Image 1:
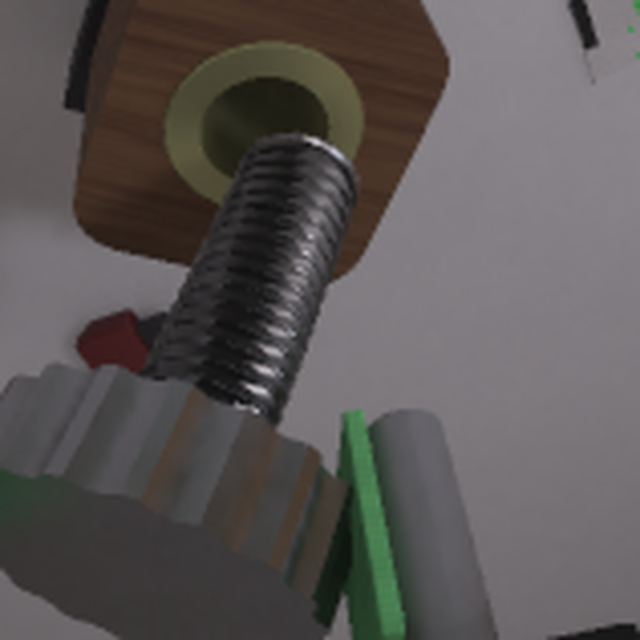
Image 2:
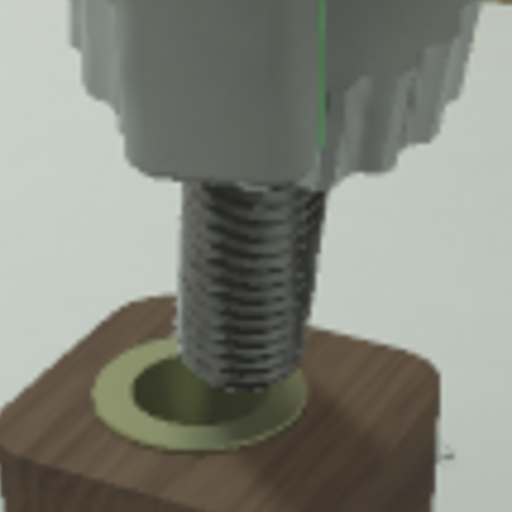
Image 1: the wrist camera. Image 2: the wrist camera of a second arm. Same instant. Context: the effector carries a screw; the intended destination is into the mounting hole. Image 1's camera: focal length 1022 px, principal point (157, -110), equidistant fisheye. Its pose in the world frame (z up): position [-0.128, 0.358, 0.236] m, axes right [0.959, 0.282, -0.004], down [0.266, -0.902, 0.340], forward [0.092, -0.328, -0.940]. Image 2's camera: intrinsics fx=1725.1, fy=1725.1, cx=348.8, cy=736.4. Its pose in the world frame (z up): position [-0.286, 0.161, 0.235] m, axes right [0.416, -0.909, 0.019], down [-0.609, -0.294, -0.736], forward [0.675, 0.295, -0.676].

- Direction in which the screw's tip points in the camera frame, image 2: [-0.12, 0.42, 0.90]

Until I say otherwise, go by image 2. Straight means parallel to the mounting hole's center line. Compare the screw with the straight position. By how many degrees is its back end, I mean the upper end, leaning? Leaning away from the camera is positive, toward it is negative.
-22.5°

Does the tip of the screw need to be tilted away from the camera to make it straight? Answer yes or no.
no

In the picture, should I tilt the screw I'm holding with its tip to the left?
No

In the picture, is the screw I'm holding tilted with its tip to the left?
Yes
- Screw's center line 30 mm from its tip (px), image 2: (253, 205)

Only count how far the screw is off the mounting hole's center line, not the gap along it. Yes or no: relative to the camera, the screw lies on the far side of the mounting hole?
Yes

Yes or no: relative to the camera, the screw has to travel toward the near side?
Yes
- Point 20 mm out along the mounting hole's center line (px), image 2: (194, 266)
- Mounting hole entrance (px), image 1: (264, 132)
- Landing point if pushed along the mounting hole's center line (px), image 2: (241, 371)
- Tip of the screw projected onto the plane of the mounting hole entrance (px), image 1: (298, 157)
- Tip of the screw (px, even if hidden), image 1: (301, 174)
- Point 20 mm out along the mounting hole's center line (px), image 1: (276, 207)
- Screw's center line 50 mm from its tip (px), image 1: (196, 427)

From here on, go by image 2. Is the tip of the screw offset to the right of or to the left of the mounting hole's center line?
Right

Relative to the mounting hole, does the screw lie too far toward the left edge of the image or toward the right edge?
It lies too far toward the right edge.
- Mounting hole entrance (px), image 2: (200, 388)
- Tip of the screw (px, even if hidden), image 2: (240, 343)
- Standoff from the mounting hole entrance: 4.9 mm

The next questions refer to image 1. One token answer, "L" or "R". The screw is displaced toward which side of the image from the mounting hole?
R
